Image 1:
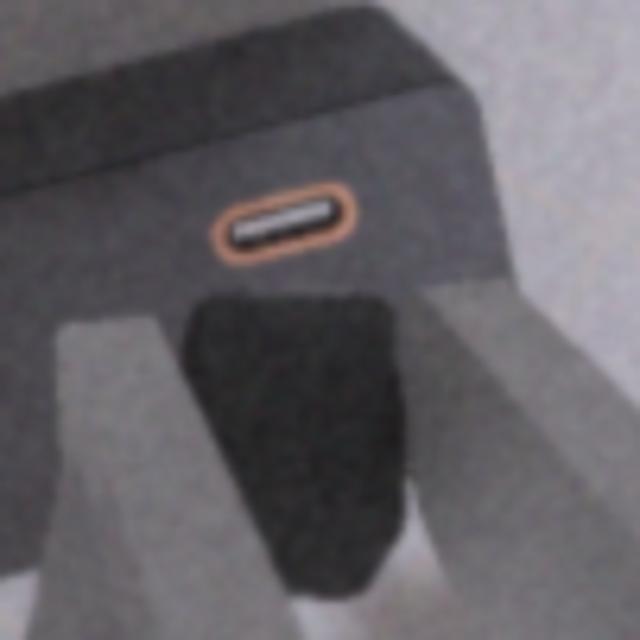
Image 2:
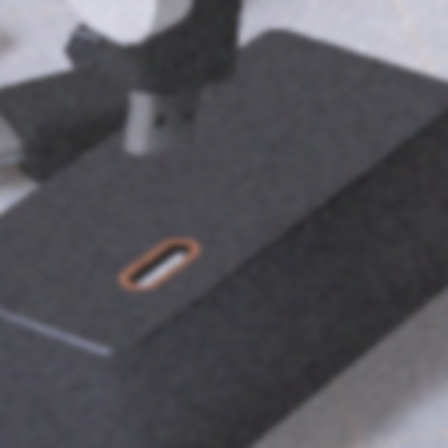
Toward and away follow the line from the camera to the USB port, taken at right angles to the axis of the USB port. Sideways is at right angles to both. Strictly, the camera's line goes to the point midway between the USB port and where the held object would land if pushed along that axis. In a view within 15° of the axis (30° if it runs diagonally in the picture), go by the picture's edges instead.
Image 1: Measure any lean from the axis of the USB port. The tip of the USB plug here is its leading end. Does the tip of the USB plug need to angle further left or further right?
Further left
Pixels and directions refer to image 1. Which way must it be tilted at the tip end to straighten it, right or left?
left
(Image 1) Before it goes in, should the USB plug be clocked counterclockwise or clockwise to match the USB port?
counterclockwise
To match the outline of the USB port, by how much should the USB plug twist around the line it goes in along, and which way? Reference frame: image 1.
Anticlockwise, 9.2°.
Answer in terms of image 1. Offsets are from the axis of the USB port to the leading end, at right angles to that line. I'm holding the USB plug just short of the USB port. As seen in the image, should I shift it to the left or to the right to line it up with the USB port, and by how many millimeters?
To the right, 2 mm
